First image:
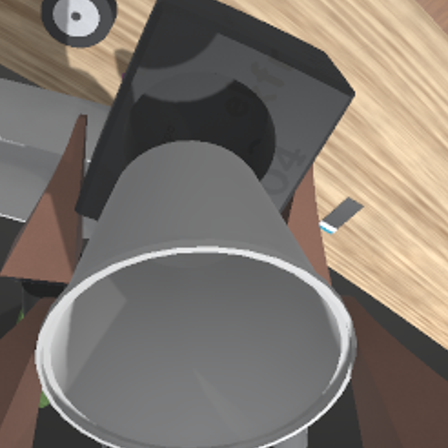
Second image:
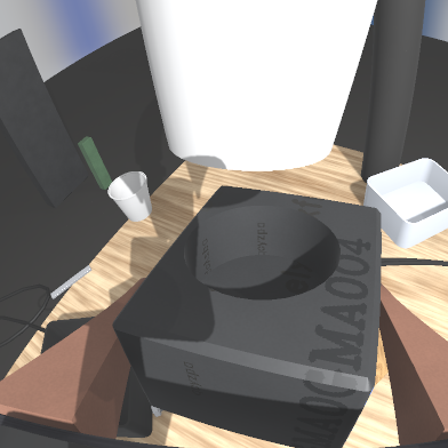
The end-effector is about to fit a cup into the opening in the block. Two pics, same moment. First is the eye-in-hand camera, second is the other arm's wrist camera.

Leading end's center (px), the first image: (187, 209)
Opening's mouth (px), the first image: (199, 144)
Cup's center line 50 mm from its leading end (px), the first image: (195, 349)
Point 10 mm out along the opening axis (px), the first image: (199, 158)
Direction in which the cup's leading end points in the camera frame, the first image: [-0.02, -0.66, 0.75]
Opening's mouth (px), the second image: (262, 244)
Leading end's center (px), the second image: (250, 138)
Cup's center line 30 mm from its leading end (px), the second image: (254, 17)
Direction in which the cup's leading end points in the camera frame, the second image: [-0.04, 0.75, 0.66]
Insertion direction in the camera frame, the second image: [0.00, 0.76, 0.65]
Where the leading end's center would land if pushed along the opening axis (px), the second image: (252, 250)
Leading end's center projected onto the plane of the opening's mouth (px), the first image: (188, 151)
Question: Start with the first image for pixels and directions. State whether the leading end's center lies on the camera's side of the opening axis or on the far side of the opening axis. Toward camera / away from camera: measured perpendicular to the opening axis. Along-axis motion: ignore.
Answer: Far side
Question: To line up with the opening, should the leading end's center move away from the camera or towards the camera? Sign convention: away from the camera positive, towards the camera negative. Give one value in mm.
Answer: -2.5
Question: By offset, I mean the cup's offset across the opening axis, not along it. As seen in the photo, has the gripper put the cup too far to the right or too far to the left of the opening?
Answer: It has put it too far to the left.
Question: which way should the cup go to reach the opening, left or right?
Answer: right
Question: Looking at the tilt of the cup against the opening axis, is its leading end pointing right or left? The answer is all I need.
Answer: Left
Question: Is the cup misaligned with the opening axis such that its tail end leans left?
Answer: No
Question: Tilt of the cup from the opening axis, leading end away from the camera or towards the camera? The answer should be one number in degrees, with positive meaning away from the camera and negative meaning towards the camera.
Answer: -1
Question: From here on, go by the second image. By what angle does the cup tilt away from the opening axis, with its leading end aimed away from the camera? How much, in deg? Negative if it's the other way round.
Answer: 0
